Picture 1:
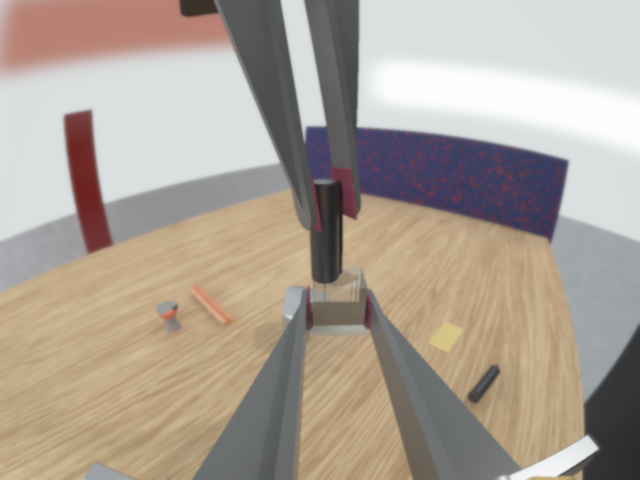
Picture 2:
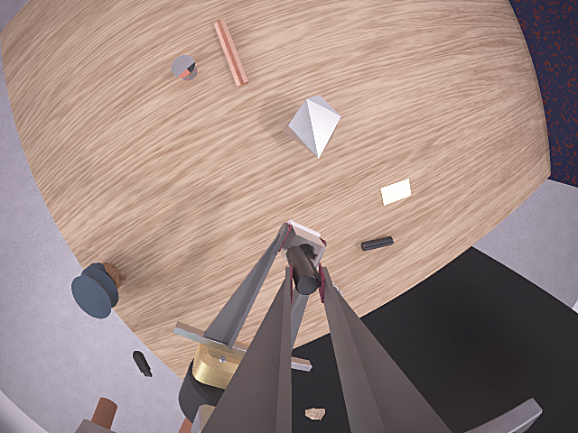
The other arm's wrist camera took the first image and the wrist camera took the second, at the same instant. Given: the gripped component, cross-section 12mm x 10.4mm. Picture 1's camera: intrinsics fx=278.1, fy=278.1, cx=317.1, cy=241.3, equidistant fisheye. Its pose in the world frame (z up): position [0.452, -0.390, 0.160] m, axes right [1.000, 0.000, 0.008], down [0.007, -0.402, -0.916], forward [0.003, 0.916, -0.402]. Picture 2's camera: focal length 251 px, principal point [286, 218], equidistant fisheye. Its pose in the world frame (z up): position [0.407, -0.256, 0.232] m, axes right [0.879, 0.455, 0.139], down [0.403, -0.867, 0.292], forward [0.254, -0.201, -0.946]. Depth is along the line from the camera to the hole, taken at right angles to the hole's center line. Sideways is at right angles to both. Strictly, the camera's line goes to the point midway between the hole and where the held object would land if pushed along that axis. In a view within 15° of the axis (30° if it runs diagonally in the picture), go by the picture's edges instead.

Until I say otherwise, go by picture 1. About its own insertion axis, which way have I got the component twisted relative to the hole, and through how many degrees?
Counterclockwise, through 27 degrees.
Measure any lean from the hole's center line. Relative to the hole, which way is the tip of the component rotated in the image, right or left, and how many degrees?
Right, 2 degrees
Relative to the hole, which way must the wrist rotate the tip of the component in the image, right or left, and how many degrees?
Left, 2 degrees
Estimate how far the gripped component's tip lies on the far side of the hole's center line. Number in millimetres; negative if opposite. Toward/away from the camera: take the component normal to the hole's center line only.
-2.7
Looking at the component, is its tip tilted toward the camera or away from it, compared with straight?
toward
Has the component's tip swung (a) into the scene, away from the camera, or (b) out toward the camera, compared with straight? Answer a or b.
b
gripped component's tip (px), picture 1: [325, 277]
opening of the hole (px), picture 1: [338, 276]
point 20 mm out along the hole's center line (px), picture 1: [340, 228]
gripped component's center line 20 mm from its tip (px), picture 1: [324, 227]
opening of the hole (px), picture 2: [304, 253]
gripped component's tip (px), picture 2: [294, 254]
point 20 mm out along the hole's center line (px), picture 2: [312, 270]
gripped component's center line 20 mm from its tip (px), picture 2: [301, 269]
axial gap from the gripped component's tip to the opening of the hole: 1.0 mm
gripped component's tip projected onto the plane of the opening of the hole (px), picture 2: [294, 253]
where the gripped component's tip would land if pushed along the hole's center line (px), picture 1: [325, 279]
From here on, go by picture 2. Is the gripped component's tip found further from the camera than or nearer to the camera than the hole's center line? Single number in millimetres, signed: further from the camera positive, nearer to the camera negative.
-2.5
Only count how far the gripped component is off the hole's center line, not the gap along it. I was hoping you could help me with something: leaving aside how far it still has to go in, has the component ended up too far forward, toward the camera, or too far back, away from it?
forward
